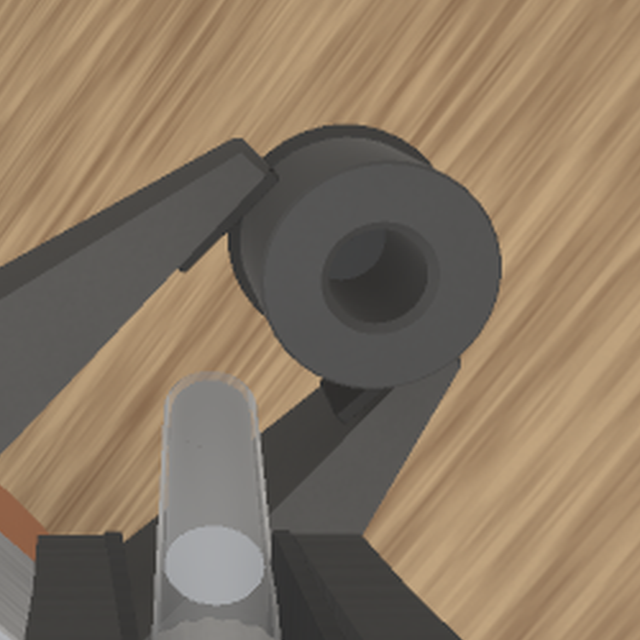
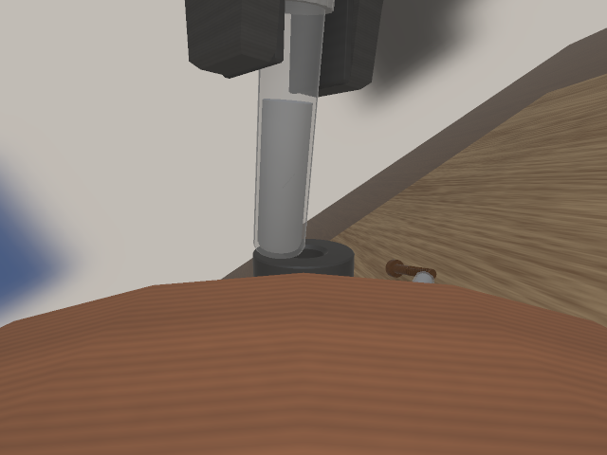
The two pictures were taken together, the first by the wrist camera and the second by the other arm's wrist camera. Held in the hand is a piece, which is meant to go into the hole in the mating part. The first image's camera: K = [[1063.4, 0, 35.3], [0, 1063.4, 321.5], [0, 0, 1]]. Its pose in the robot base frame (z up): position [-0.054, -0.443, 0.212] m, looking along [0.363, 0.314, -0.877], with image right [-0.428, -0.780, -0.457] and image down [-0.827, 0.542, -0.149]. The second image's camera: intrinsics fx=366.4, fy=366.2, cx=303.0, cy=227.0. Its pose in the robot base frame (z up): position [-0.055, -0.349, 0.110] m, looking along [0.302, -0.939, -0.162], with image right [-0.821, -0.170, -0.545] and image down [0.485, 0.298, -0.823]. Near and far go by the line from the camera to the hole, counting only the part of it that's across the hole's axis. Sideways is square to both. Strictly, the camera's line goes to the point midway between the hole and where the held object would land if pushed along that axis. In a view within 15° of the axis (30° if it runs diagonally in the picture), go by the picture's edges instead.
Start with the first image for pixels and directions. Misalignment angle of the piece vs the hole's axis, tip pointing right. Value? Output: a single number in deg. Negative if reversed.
7
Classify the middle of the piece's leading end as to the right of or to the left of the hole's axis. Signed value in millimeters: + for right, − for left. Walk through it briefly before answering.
Tip at [210, 406], hole at [380, 278]
Gap along the axis ≈ 7.1 mm
Pushed straight in, it lands at [205, 385]
Its miss has a component of 203.8 px left
Scale that way ≈ 8.84 px/mm
Offset = 203.8 / 8.84 = 23.1 mm
=> -23.1
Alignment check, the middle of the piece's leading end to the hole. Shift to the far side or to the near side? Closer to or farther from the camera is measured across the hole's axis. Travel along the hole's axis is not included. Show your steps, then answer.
The first image: tip at [210, 406], hole at [380, 278]
The second image: tip at [278, 248], hole at [303, 250]
Let g be the gap along the axis, d the offset away from the first image's camera, and s the offset to the right in the first image
s ≈ -23.0 mm
In the first image it looks -1.6 mm out along the axis: 0.32 g + 0.91 d + 0.27 s = -1.6
In the second image it looks 0.5 mm out along the axis: 0.96 g - 0.09 d + 0.27 s = 0.5
Solving: g = 7.2 mm, d = 2.5 mm
=> Near side
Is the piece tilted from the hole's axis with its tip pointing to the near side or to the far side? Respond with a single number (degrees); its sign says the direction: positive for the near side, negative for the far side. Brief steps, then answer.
Tip at [210, 406]
30 mm back along its center line: [214, 581]
If it were straight, that would be at [235, 531]
The difference has a component of 40.1 px to the far side
At about 10.78 px/mm, that's 40.1 / 10.78 = 3.7 mm
Its tail end leans asin(3.7 / 30) = 7° that way, so its tip points to the near side
=> 7
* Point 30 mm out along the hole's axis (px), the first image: [458, 361]
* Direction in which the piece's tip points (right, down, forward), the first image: [0.13, -0.43, 0.89]
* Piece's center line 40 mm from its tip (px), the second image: [292, 21]
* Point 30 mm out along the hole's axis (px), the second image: [303, 133]
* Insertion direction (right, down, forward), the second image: [0.00, 0.98, 0.22]
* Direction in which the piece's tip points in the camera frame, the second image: [-0.08, 0.93, 0.37]
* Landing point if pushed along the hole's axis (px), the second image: [279, 281]
